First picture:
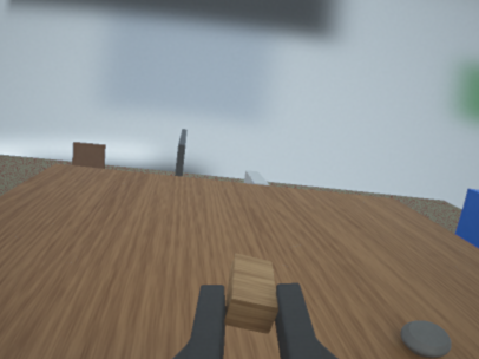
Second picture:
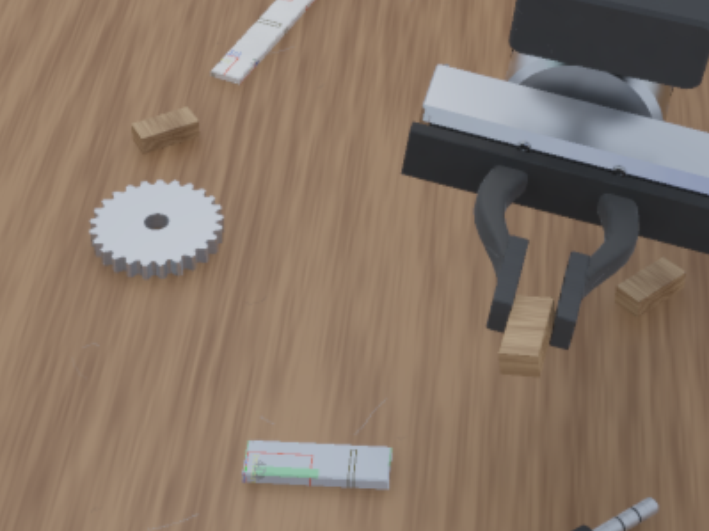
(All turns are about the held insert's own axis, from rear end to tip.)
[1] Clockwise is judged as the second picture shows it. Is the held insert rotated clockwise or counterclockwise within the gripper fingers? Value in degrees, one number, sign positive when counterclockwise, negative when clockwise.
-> 15.4
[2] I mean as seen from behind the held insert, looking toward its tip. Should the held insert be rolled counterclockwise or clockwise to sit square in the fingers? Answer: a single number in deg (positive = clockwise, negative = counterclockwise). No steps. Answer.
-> -15.4
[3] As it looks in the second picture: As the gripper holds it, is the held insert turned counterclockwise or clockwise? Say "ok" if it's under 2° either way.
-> counterclockwise
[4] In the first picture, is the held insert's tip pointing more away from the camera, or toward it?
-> away
